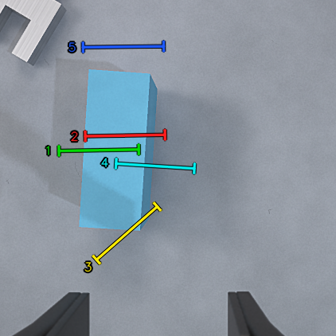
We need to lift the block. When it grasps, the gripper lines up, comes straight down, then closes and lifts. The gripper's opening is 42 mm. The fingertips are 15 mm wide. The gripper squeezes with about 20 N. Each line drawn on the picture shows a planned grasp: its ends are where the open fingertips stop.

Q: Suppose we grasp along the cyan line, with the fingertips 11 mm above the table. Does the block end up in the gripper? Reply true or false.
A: false
